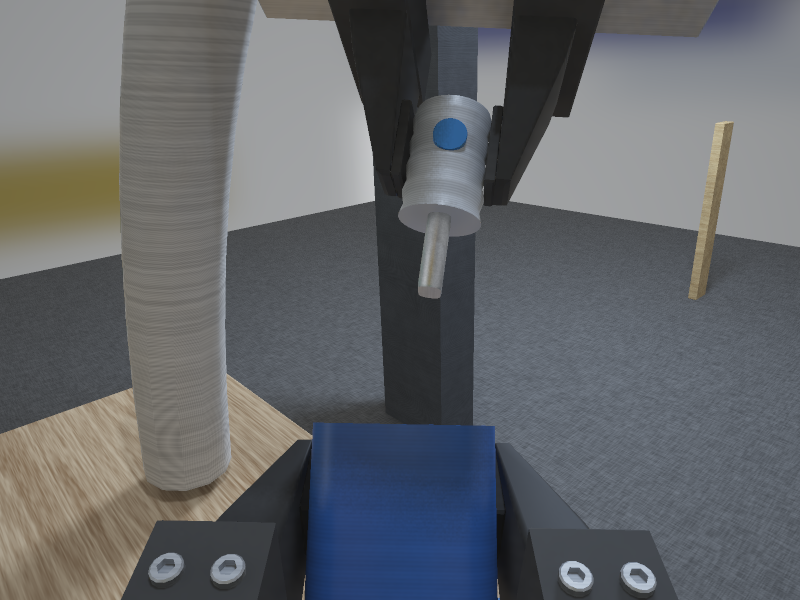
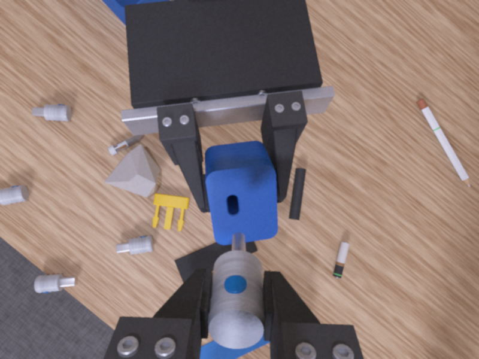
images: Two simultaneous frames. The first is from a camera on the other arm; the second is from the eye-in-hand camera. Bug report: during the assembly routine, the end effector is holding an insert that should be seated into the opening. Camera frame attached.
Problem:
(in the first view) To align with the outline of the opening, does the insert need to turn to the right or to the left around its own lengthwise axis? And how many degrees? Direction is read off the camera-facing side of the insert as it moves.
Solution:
right, 2°

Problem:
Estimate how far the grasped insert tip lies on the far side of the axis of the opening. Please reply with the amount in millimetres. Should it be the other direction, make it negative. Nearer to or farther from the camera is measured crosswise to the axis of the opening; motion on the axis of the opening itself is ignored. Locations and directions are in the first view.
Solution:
0.0

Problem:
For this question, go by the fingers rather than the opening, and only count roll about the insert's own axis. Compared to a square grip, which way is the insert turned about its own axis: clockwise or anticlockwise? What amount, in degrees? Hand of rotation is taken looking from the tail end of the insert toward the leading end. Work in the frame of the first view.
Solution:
anticlockwise, 4°

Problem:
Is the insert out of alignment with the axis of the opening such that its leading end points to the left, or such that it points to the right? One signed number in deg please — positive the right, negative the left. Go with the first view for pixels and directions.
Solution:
-7

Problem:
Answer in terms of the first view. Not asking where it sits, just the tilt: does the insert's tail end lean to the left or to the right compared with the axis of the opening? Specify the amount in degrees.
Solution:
right, 7°

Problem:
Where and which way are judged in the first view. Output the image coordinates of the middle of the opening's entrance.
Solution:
(428, 425)

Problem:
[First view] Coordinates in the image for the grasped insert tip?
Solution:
(429, 292)

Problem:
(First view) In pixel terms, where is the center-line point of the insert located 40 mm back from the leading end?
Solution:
(453, 121)

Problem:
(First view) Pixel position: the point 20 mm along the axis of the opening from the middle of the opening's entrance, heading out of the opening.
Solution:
(429, 327)

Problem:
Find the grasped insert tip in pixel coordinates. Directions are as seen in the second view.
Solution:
(239, 242)

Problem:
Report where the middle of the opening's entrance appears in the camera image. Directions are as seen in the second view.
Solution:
(233, 205)

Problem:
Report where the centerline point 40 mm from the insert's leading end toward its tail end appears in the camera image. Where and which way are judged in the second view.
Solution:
(236, 327)

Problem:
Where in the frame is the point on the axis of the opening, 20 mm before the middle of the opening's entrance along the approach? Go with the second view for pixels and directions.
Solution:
(237, 231)

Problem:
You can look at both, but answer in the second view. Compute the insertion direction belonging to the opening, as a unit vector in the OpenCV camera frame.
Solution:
[-0.11, -0.48, 0.87]

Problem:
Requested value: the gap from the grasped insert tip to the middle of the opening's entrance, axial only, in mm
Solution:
27.4 mm

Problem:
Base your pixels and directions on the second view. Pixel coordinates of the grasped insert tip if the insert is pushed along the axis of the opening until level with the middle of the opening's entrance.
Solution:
(233, 205)

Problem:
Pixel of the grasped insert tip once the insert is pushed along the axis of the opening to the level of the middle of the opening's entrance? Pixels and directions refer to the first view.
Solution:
(428, 425)
